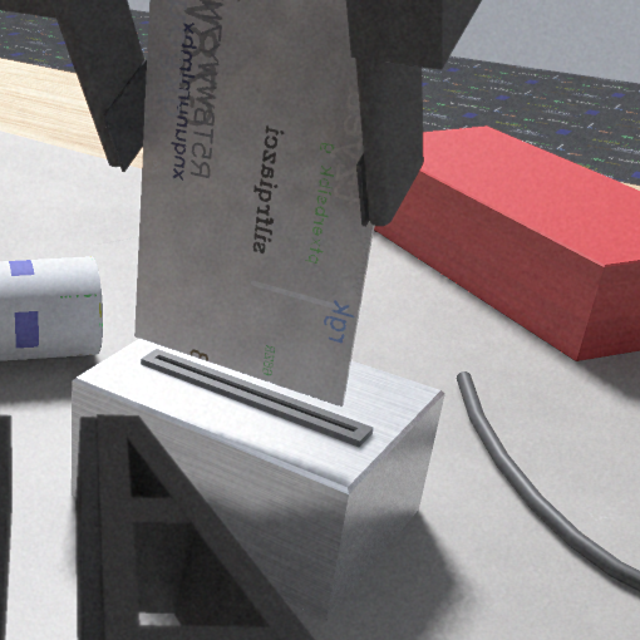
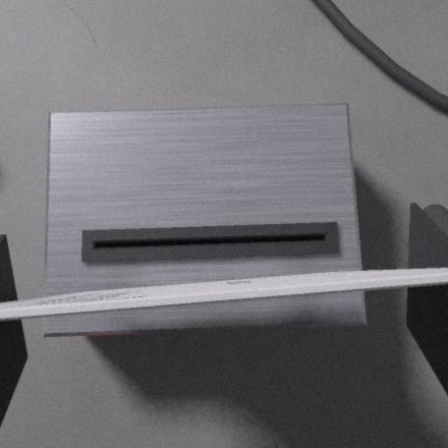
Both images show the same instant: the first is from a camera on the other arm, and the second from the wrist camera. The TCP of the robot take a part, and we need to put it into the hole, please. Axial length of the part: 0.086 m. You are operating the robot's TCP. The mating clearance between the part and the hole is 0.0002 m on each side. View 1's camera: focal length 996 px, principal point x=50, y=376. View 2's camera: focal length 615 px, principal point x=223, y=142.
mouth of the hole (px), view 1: x=250, y=390
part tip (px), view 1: x=232, y=369
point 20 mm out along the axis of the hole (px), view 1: x=258, y=317
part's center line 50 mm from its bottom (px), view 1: x=254, y=161
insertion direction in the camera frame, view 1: [0.00, 0.87, 0.50]
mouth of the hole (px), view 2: x=210, y=241
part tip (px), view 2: x=211, y=283
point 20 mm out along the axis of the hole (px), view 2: x=211, y=235
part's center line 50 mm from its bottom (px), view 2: x=215, y=288
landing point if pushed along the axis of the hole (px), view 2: x=211, y=283
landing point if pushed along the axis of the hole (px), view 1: x=229, y=406

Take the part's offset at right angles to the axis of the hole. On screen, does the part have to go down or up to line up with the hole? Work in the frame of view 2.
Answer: Up

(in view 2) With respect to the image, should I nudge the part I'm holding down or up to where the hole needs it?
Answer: up

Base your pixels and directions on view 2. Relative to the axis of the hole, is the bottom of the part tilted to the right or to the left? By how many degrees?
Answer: 0°

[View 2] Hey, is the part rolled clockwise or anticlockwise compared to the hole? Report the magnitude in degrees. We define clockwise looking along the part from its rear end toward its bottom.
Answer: anticlockwise, 3°
